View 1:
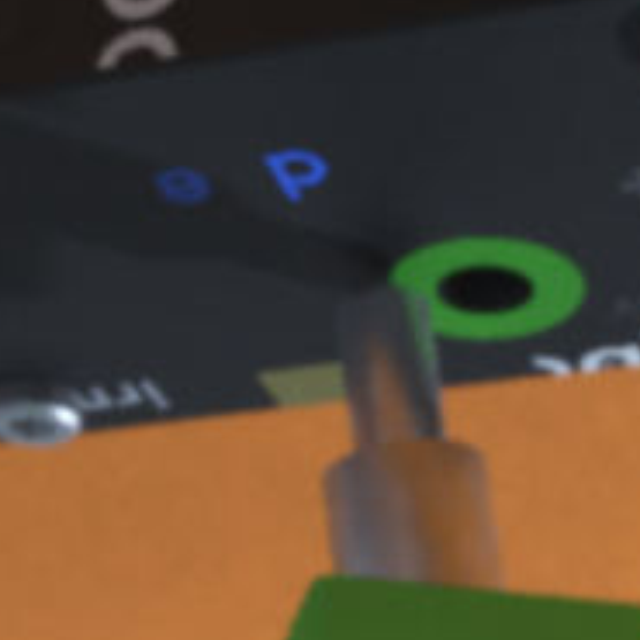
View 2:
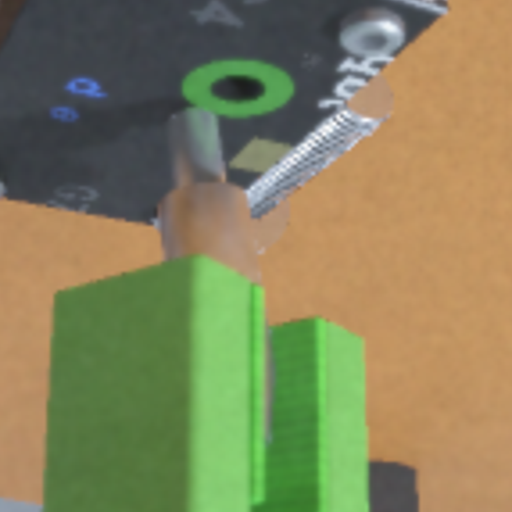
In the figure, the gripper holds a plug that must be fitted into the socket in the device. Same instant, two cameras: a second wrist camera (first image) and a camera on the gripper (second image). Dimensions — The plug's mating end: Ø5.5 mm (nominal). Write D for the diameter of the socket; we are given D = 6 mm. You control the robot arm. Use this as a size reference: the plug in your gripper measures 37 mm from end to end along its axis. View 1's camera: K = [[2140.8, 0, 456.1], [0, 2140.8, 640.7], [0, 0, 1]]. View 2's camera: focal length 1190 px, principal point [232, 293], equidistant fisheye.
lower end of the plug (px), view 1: [380, 297]
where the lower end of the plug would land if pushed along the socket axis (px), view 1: [381, 276]
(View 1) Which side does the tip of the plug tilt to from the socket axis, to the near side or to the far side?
near side
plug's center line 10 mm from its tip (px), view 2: [201, 196]
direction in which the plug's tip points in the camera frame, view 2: [-0.13, -0.90, 0.41]
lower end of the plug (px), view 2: [190, 116]
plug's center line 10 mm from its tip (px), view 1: [402, 455]
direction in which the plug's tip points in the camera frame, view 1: [-0.13, -0.95, 0.29]
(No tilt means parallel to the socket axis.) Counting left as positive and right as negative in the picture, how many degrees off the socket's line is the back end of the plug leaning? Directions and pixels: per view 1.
-8.1°
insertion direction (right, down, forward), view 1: [0.01, -0.94, 0.35]
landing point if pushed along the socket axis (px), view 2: [190, 105]
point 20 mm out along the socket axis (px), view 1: [484, 603]
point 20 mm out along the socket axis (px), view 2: [236, 263]
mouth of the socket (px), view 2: [237, 88]
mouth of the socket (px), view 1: [485, 289]
